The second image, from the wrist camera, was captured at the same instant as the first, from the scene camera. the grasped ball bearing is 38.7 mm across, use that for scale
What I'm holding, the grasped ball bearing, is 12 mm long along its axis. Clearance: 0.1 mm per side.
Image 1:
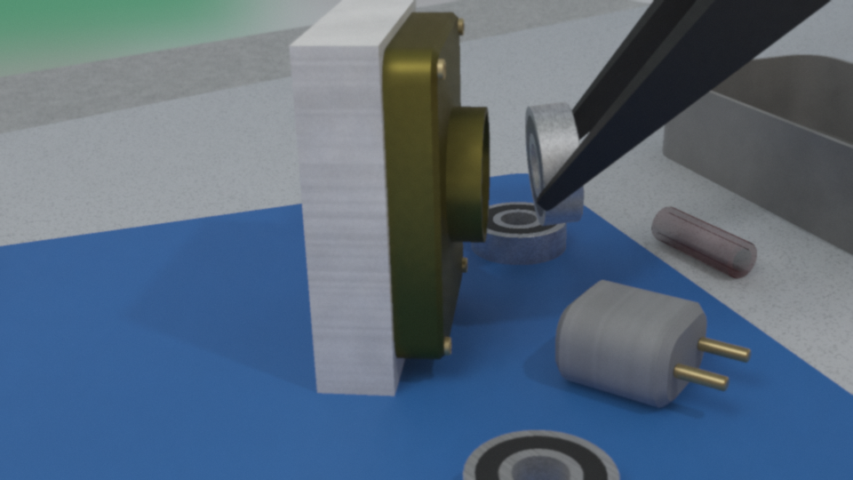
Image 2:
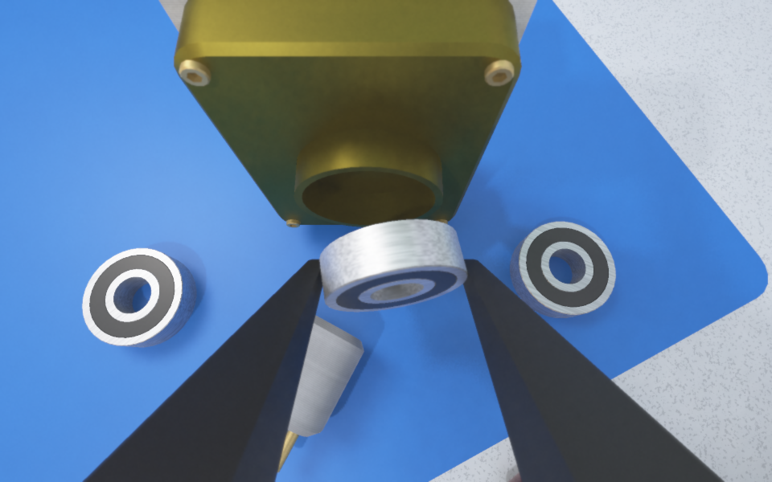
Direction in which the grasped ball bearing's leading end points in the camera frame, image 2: [-0.18, -0.91, 0.38]
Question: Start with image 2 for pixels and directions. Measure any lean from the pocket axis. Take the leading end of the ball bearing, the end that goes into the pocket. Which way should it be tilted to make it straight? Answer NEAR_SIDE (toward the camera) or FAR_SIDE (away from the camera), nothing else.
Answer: NEAR_SIDE
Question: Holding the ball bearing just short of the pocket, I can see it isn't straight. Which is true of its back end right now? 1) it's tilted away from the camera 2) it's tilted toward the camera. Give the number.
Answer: 2
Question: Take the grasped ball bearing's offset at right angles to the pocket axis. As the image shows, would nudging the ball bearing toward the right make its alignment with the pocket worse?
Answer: Yes
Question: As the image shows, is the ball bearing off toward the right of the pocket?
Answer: Yes
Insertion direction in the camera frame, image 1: [-0.99, -0.02, 0.12]
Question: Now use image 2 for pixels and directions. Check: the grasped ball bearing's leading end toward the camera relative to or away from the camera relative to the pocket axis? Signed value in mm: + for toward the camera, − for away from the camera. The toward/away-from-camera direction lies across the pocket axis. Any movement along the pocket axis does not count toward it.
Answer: 1.2
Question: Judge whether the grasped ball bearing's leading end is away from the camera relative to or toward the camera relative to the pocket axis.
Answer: Toward
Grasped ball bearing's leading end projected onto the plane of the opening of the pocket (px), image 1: (487, 165)
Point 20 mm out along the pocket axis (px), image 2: (368, 268)
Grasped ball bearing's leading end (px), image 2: (389, 251)
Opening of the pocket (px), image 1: (486, 174)
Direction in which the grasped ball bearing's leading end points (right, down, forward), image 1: [-0.99, 0.12, -0.01]
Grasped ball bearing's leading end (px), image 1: (534, 166)
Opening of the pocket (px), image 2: (369, 202)
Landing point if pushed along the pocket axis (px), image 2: (388, 201)
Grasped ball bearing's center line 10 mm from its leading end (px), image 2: (395, 285)
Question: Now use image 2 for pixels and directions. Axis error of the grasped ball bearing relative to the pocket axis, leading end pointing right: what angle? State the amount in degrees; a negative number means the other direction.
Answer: -10
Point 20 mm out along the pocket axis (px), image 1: (549, 175)
